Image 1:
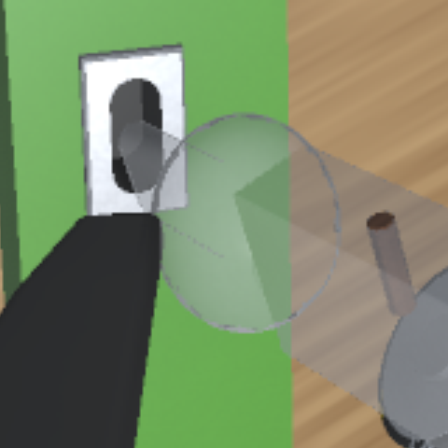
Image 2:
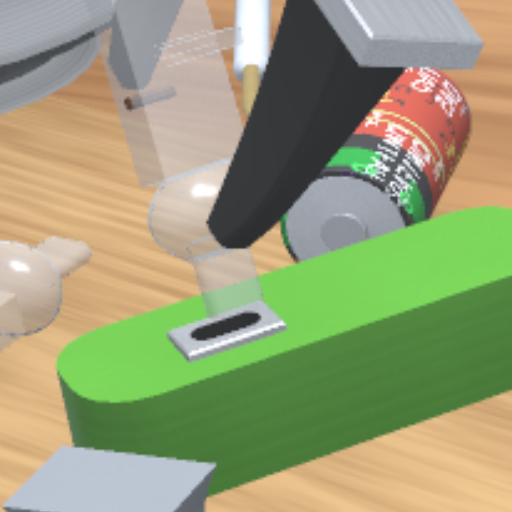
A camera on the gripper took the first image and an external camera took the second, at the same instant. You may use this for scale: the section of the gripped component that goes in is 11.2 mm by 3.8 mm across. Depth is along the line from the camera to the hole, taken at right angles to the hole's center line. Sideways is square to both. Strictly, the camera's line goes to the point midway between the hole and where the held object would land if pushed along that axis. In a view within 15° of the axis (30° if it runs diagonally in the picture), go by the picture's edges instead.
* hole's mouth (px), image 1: (136, 136)
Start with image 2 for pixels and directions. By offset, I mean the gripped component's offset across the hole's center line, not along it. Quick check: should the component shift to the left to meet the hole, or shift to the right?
It should shift to the left.
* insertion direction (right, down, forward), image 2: [0.12, 0.88, 0.47]
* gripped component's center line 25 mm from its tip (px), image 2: (195, 170)
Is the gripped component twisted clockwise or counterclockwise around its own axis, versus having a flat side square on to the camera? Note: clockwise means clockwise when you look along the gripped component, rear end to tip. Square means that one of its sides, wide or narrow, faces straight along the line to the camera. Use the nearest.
counterclockwise
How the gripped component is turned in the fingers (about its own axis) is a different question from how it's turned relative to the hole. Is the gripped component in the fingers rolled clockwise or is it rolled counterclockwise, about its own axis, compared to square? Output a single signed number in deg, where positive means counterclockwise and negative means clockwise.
+17
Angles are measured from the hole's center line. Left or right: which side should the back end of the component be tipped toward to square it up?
Right
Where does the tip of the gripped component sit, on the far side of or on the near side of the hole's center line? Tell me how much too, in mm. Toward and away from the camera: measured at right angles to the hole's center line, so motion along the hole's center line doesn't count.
0.8 mm to the far side
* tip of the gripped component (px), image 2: (237, 309)
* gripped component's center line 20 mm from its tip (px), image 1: (261, 231)
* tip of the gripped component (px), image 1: (143, 167)
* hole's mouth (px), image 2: (225, 326)
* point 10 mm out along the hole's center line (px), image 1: (157, 172)
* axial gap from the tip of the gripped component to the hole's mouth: 2.3 mm
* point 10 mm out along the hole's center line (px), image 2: (216, 275)
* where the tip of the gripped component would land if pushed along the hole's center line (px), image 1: (139, 159)
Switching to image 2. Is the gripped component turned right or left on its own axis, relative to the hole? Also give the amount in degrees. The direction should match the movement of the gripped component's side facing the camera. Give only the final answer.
17 degrees right
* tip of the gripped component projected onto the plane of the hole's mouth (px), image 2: (239, 321)
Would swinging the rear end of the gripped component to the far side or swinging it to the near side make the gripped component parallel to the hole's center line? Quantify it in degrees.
20 degrees to the near side
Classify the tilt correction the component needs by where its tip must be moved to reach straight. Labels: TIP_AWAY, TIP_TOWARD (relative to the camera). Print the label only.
TIP_AWAY
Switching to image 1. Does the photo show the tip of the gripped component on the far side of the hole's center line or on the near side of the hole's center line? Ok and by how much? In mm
2.4 mm to the far side
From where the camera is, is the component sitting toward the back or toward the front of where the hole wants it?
back
